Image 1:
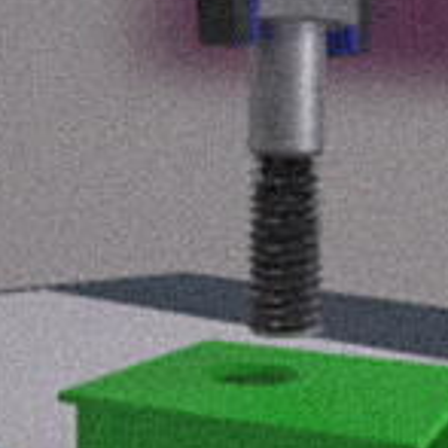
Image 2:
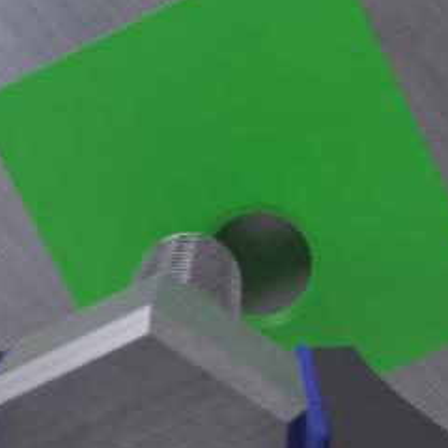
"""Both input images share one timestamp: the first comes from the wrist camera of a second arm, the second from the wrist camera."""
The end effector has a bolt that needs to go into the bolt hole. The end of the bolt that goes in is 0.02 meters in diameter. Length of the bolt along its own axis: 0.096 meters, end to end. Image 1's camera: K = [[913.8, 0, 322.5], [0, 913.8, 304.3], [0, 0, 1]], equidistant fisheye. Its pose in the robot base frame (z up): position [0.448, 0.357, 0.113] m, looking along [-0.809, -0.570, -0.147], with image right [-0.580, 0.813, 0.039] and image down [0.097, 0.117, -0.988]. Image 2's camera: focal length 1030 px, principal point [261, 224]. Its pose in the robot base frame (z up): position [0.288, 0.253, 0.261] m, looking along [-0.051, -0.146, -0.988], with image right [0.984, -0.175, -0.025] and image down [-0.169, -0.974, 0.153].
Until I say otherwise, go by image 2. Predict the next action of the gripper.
Tilt the bolt's rear end 2° to the left, pivoting on its leading end. Move the bolt 13 mm to the right and 1 mm toward the top of the picture. Then guide it straight in.
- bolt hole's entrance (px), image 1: [250, 373]
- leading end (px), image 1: [285, 331]
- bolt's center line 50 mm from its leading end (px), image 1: [286, 136]
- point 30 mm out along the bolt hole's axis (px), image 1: [253, 253]
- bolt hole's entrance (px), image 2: [258, 266]
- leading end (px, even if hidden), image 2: [190, 282]
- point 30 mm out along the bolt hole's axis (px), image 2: [253, 300]
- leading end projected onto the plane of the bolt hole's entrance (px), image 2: [194, 272]
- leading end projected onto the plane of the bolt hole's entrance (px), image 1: [284, 366]
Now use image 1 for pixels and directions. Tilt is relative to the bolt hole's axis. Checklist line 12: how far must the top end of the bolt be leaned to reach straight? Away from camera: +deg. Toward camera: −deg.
2°
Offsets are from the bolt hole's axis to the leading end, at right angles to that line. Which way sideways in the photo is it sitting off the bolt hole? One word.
right
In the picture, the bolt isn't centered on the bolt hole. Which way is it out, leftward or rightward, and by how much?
Rightward, 9 mm
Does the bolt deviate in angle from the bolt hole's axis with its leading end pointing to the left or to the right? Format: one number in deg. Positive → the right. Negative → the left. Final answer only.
2
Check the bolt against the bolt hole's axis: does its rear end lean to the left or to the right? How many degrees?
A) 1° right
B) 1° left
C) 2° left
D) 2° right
C
